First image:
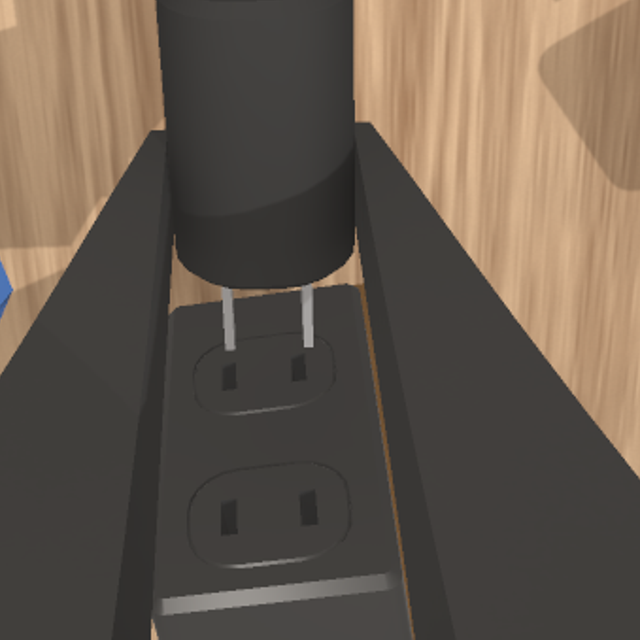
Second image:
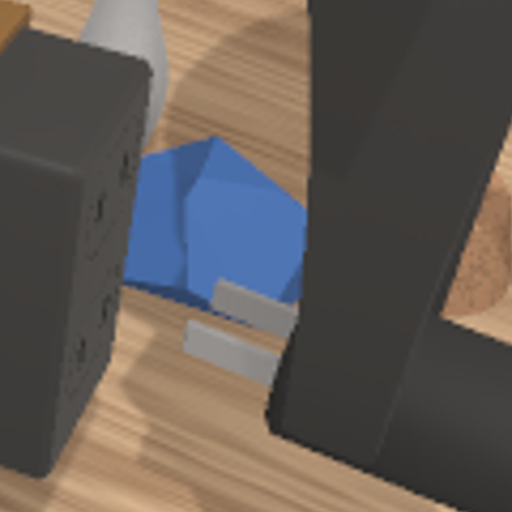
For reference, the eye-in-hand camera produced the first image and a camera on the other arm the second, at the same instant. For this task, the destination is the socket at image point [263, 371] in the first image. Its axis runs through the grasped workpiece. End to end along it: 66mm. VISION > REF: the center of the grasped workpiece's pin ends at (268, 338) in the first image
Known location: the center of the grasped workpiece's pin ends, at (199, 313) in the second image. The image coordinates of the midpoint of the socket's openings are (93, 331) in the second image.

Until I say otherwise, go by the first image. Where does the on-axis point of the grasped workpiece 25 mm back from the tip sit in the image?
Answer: (263, 209)
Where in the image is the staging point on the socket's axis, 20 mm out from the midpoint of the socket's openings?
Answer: (245, 282)
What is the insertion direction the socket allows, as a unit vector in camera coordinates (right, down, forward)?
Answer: [0.18, 0.88, 0.43]
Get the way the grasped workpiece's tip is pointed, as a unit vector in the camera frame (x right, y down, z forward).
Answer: [0.06, 0.89, 0.45]
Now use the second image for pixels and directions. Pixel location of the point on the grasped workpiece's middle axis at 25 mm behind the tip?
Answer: (330, 366)
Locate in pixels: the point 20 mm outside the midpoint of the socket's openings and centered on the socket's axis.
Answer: (194, 364)
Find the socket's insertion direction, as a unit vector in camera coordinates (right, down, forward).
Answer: [-0.91, -0.28, 0.31]
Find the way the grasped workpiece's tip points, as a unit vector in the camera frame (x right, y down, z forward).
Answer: [-0.85, -0.34, 0.40]
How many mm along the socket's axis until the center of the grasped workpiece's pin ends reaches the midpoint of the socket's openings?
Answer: 19.7 mm
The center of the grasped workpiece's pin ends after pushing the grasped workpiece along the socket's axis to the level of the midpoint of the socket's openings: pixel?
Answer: (95, 280)
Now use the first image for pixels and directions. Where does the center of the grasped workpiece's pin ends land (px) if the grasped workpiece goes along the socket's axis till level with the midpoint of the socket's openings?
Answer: (287, 429)
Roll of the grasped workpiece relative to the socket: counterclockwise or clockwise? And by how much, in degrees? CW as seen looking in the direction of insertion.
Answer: 0°
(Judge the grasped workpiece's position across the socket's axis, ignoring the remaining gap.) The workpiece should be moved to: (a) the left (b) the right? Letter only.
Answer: a
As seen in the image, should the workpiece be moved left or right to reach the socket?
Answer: Left
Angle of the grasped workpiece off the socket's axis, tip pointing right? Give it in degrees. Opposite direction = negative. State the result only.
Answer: -7
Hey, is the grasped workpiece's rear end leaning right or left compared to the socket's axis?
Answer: right
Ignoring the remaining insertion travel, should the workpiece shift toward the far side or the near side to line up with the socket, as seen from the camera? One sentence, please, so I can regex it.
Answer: It should shift toward the far side.
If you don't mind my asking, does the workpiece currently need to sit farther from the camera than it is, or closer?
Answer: farther
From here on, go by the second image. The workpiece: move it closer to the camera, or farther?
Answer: Farther
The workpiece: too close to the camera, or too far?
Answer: Too close
